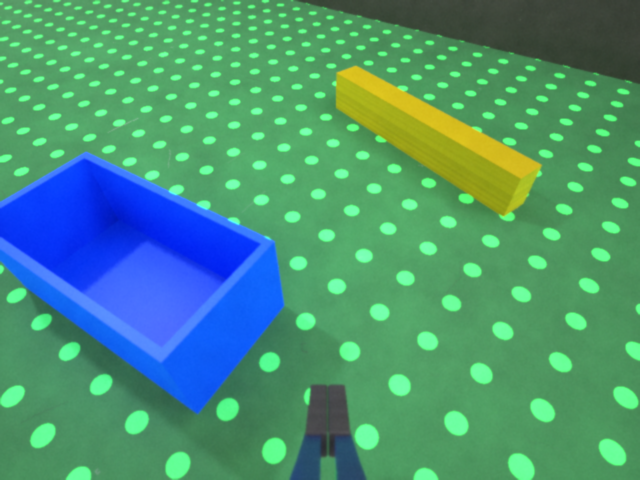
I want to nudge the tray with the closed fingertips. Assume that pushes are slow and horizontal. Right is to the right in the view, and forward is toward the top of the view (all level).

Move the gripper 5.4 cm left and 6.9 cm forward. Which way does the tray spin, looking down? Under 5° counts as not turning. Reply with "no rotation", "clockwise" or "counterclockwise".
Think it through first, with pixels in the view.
The push goes from (327, 394) to (212, 249).
In the view, it goes mostly up.
The center of mass is at (138, 273). Projected to the push's height, it's at (127, 255).
The push's line passes right of the center of mass.
Pushing up, right of the center of mass, turns it counterclockwise.
Answer: counterclockwise
